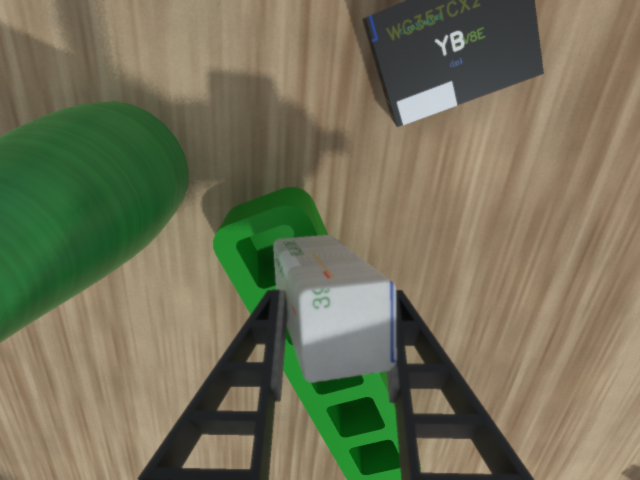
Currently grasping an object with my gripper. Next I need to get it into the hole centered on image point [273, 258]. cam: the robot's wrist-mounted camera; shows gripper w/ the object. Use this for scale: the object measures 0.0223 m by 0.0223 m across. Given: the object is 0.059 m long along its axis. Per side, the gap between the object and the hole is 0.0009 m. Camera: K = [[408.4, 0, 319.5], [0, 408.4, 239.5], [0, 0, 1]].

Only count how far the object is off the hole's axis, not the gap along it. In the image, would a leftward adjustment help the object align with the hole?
Yes

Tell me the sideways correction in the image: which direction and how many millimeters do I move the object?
Left, 12.4 mm

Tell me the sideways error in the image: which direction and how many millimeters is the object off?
Right, 12.4 mm

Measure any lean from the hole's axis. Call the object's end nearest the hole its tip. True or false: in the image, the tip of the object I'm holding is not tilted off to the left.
False

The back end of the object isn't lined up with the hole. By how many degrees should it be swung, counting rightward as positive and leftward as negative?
-10°

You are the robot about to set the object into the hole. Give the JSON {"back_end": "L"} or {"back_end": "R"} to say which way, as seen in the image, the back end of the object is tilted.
{"back_end": "R"}

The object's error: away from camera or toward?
Toward the camera.

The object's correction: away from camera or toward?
Away from the camera.

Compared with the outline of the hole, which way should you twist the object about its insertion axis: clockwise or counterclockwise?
Twist it counterclockwise.

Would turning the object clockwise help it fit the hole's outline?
No.

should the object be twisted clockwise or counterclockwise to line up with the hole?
counterclockwise

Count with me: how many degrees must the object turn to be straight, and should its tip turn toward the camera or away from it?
18 degrees, toward the camera.

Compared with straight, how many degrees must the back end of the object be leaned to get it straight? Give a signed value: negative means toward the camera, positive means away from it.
+18°

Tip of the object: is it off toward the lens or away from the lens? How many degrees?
Away from the lens, 18°
